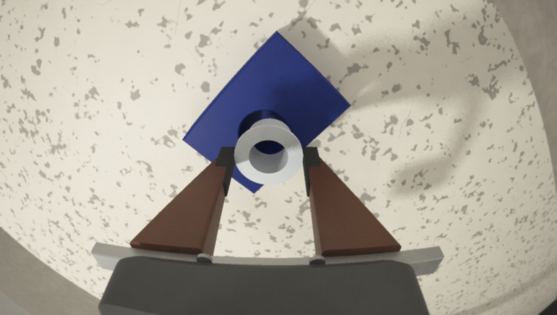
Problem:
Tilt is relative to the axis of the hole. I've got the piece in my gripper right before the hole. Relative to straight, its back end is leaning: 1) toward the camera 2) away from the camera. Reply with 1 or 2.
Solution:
2
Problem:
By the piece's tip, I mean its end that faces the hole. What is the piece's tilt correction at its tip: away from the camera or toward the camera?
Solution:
The tip needs 4° away from the camera.
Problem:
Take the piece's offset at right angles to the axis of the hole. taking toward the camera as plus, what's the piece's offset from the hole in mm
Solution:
-1.7 mm
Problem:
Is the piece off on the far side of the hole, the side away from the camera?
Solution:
Yes
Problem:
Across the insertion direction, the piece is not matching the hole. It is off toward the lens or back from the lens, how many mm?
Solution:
Back from the lens, 1.7 mm.
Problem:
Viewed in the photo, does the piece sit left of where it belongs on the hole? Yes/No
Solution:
No
